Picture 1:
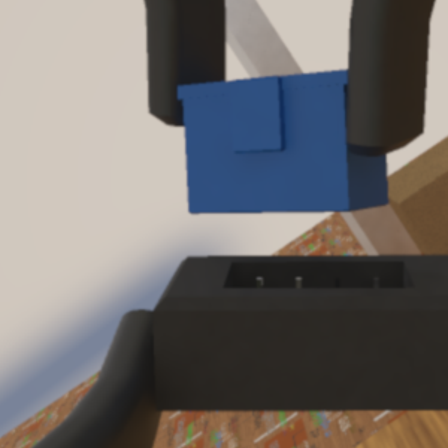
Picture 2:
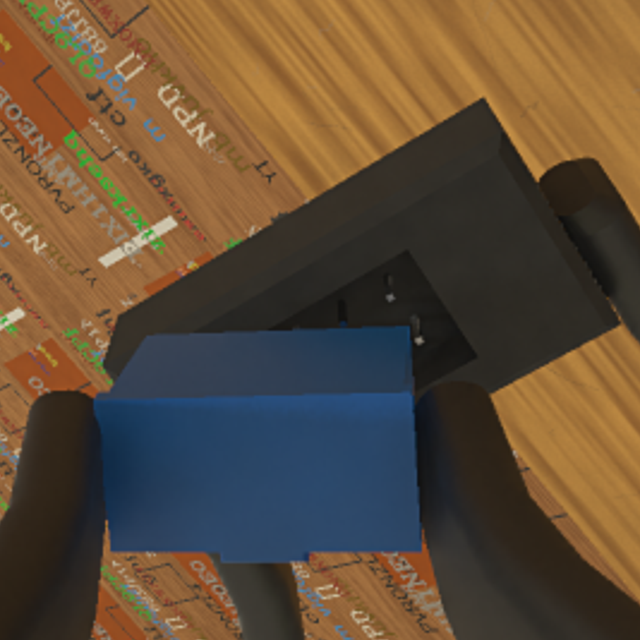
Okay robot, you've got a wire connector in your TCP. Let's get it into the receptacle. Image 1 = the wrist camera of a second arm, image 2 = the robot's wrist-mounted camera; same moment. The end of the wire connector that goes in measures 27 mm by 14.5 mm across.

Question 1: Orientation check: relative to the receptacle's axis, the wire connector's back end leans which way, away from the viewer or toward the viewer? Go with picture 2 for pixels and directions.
toward
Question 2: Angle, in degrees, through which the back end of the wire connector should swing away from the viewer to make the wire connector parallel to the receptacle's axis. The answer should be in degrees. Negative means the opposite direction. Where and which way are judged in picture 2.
6
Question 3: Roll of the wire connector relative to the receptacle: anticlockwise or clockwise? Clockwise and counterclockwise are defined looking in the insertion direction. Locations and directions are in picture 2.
clockwise
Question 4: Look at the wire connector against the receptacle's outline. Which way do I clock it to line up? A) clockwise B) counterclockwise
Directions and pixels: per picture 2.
B
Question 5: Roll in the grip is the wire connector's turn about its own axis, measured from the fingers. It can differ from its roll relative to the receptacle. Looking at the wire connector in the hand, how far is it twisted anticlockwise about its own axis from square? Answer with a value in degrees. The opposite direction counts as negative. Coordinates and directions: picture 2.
4
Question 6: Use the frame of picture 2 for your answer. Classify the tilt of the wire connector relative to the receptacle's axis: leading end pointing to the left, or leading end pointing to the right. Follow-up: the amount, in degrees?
right, 6 degrees
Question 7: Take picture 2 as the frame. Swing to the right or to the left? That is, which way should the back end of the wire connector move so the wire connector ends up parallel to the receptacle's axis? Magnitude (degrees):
right, 6 degrees
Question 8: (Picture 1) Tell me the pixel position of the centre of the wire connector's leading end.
(288, 209)
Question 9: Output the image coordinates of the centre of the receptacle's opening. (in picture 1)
(318, 274)
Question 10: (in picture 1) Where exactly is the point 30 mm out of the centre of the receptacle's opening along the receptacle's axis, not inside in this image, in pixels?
(317, 72)
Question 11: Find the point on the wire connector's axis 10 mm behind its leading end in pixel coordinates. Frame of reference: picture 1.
(285, 144)
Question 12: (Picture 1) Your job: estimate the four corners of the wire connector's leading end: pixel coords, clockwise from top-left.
(188, 214), (239, 207), (388, 205), (348, 212)
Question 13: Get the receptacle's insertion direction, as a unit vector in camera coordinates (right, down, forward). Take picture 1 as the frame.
[0.01, 0.99, 0.16]
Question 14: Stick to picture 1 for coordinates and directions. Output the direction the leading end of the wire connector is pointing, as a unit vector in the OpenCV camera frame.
[0.04, 1.00, 0.02]
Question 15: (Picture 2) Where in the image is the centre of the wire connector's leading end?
(281, 396)
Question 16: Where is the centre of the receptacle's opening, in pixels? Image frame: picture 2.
(334, 364)
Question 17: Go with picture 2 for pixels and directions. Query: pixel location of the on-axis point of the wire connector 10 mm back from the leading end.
(269, 434)
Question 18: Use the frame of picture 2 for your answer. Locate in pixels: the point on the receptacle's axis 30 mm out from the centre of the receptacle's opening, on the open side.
(342, 510)
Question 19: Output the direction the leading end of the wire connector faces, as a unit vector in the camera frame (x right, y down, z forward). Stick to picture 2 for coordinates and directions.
[0.20, -0.23, 0.95]
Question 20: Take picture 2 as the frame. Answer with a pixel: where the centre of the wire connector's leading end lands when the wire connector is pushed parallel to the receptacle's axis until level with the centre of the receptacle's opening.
(282, 359)
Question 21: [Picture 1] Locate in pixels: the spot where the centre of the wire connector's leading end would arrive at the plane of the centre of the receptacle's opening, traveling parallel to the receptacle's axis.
(289, 268)
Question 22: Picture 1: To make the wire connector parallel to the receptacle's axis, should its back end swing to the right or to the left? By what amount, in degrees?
right, 2 degrees
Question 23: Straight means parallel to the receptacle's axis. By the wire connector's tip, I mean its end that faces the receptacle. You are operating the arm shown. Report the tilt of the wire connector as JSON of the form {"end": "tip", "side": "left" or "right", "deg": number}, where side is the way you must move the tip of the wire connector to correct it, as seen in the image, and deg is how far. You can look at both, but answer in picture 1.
{"end": "tip", "side": "left", "deg": 2}
